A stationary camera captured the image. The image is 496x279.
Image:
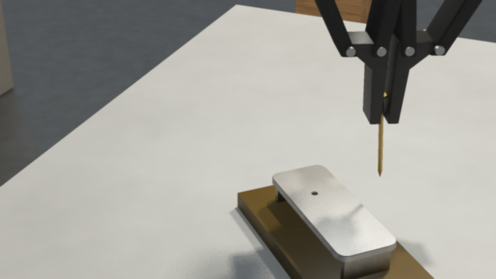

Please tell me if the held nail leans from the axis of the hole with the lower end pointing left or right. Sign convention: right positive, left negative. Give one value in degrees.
4

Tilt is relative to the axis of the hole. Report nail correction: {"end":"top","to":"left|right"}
{"end":"top","to":"right"}

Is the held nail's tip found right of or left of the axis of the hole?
Right

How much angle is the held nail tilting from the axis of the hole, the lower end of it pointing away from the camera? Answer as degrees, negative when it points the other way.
1

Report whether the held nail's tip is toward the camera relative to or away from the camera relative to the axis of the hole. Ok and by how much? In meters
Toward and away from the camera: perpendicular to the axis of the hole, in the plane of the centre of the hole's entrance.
Away, 0.010 m

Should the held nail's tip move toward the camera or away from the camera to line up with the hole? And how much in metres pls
Toward, 0.010 m

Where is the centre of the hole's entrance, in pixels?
(314, 193)

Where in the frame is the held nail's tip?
(379, 176)

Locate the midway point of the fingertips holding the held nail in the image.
(380, 116)

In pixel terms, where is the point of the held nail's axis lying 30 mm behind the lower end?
(380, 127)

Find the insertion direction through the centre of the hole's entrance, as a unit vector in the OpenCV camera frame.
[-0.01, 0.87, 0.49]

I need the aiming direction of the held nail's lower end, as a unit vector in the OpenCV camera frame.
[0.06, 0.87, 0.49]

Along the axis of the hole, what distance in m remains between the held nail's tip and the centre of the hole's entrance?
0.008 m

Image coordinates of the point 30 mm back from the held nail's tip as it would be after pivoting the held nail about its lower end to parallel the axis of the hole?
(385, 127)

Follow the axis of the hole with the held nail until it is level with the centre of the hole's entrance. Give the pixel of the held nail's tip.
(378, 189)
